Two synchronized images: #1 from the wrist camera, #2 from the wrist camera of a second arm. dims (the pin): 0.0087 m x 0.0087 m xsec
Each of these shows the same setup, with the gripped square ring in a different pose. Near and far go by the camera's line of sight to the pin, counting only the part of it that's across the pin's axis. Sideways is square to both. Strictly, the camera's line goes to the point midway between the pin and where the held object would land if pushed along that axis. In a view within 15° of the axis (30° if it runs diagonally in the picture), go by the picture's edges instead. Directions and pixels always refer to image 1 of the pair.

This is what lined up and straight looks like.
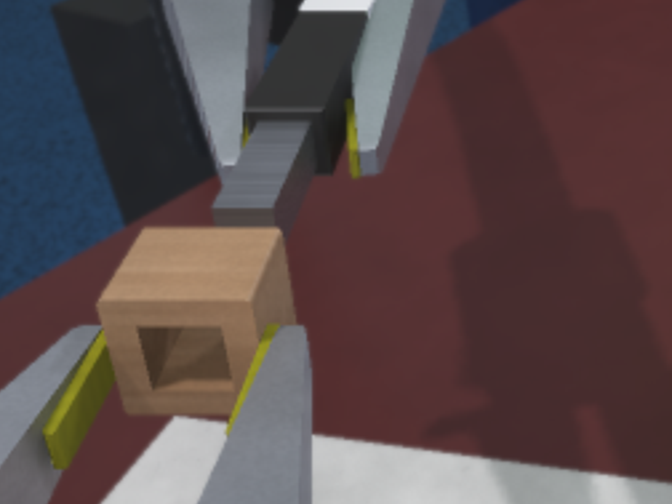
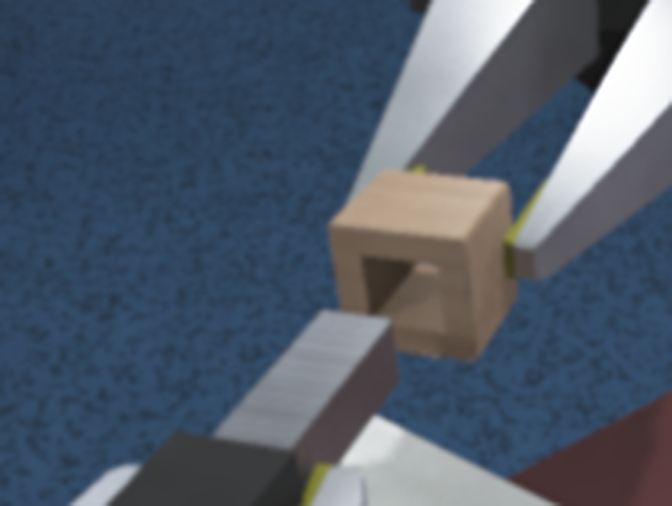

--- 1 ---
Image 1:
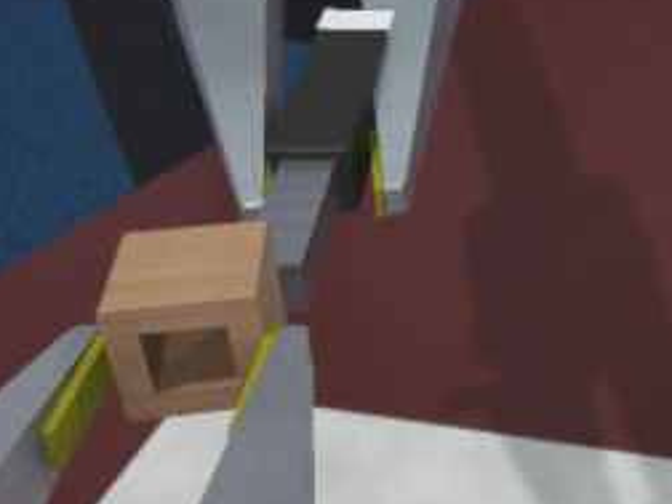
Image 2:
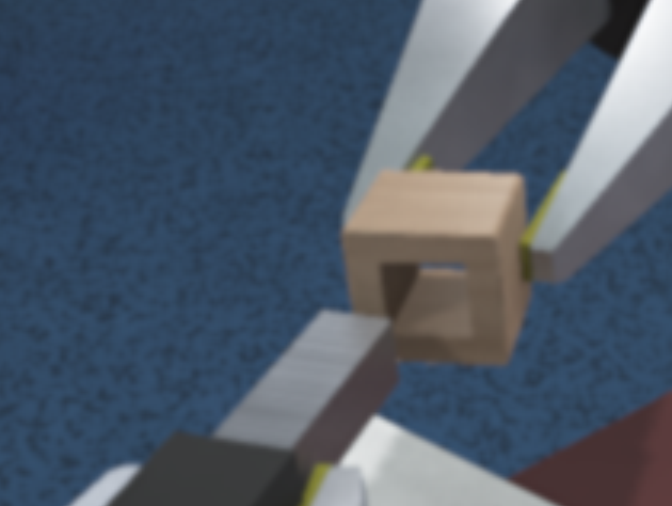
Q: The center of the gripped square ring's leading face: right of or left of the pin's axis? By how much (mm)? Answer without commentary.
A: 8.5 mm left

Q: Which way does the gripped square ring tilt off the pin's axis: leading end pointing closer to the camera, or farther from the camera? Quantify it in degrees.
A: 4° farther
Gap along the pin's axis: 3.7 mm

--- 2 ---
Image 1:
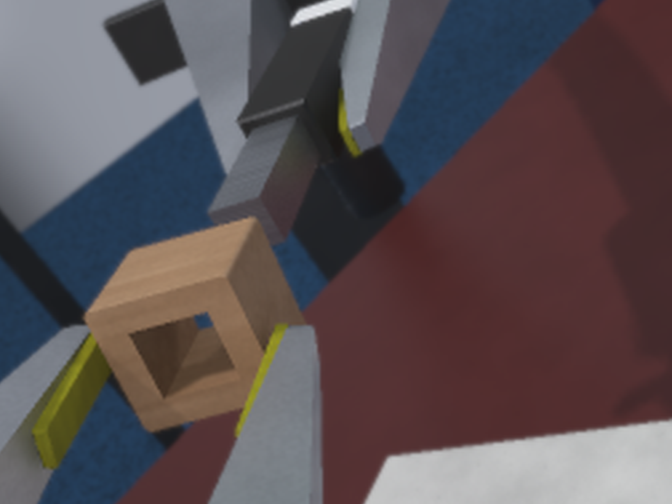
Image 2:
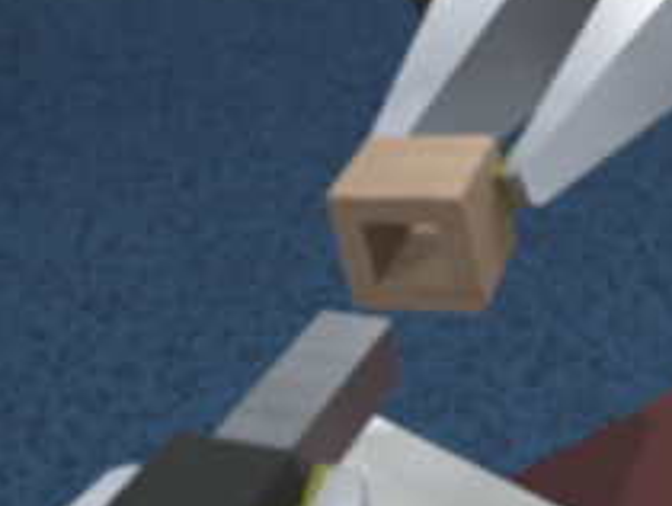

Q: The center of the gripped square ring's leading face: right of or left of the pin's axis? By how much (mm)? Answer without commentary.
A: 0.3 mm right

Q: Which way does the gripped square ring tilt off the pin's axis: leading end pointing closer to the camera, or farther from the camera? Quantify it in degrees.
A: 6° farther
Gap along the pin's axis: 17.8 mm

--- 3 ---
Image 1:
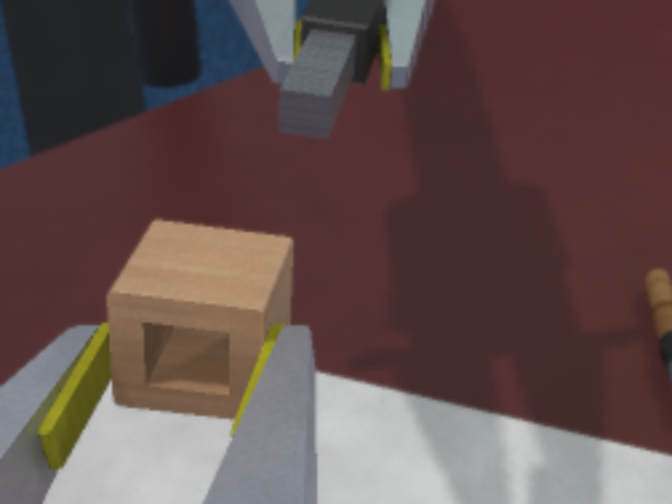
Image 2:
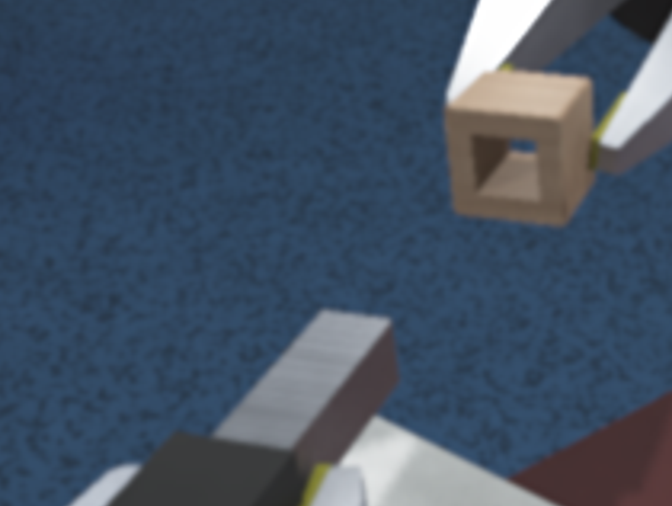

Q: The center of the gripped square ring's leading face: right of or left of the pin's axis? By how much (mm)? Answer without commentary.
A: 0.4 mm left

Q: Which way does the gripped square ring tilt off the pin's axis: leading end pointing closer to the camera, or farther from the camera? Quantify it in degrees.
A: 0°
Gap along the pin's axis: 46.9 mm
